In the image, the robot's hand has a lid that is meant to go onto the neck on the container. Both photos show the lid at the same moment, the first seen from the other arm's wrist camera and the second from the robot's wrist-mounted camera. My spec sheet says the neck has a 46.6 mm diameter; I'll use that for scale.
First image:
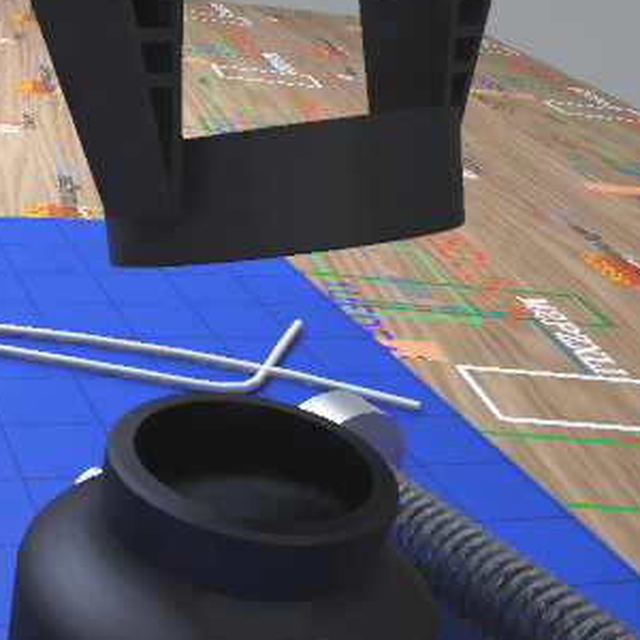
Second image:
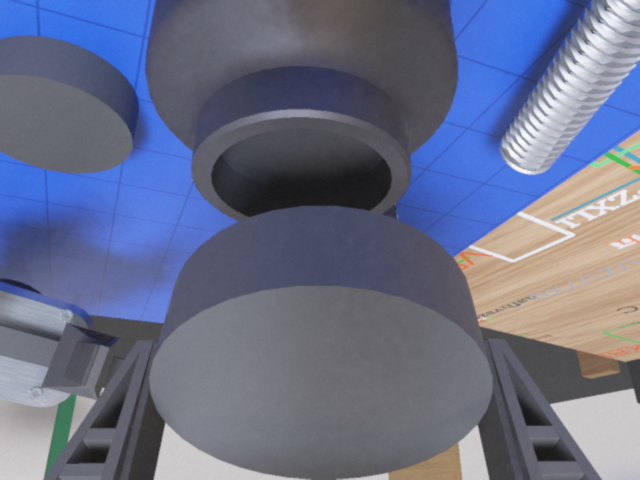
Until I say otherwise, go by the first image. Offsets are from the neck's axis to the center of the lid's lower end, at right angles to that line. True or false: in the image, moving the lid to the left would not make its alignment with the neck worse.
False
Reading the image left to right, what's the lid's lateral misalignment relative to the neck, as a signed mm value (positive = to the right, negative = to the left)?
-2.5 mm
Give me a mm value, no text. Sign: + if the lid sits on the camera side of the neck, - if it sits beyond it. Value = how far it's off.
-7.3
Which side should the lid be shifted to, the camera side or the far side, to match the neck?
The camera side, 7.3 mm.
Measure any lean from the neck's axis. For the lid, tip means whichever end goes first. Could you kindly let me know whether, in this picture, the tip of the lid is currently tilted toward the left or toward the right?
The tip is tilted toward the right.
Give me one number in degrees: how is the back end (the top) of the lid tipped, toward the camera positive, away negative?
-13.4°
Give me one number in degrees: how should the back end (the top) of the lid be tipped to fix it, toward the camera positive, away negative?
+13.4°
